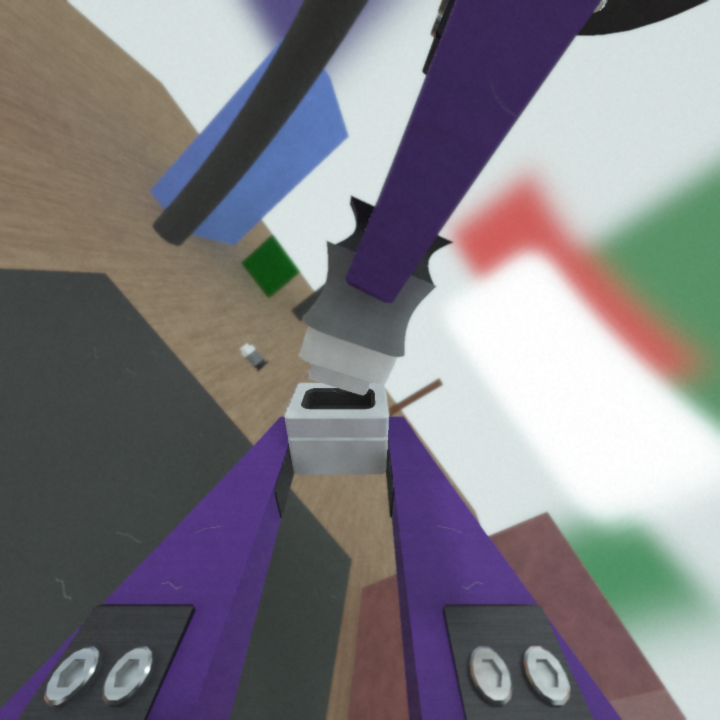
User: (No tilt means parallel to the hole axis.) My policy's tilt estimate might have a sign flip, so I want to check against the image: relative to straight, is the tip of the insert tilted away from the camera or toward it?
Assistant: The tip is tilted toward the camera.
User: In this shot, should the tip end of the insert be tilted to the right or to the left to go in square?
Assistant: It should be tilted to the right.
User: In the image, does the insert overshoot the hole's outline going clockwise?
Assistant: No.
